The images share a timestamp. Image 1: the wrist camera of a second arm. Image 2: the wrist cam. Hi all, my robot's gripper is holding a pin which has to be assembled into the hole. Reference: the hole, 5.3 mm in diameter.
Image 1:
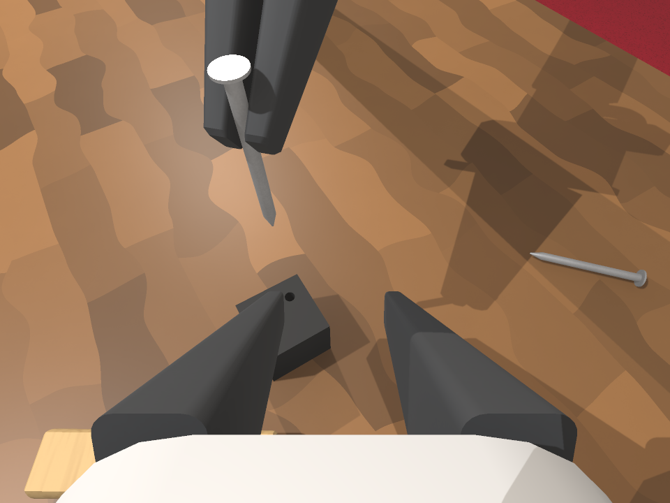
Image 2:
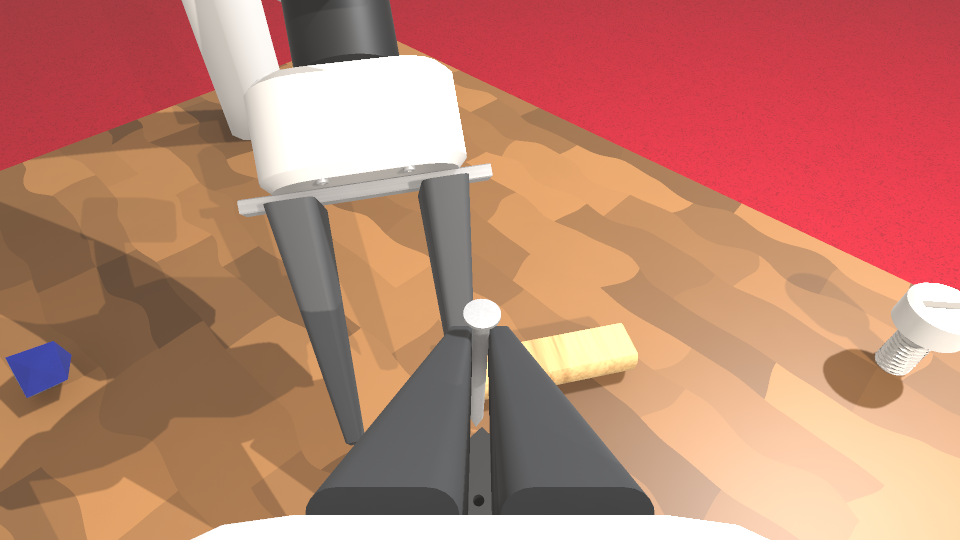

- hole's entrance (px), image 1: (289, 296)
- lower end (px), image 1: (272, 225)
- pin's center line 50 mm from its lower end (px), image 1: (243, 121)
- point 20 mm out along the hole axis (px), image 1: (285, 278)
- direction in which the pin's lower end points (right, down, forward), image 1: [0.04, 0.54, 0.84]
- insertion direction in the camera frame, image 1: [0.01, 0.54, 0.84]
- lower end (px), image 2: (476, 425)
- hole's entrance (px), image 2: (478, 500)
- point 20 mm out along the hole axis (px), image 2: (478, 483)
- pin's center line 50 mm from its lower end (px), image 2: (480, 347)
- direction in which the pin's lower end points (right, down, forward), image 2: [-0.03, 0.69, 0.72]
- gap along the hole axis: 68 mm
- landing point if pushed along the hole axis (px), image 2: (476, 494)
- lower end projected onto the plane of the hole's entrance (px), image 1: (289, 301)
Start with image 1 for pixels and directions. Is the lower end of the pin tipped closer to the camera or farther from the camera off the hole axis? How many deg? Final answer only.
closer, 1 degree
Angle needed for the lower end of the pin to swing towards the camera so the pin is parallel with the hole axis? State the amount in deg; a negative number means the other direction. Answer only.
-1
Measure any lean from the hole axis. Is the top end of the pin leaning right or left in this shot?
Left.
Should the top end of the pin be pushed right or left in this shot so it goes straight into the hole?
Right.
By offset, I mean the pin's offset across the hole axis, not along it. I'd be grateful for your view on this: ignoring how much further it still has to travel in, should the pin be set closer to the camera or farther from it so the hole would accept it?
farther
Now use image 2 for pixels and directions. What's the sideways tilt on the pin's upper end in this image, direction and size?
Right, 2°
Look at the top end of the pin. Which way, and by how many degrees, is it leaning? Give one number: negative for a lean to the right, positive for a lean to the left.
-2°
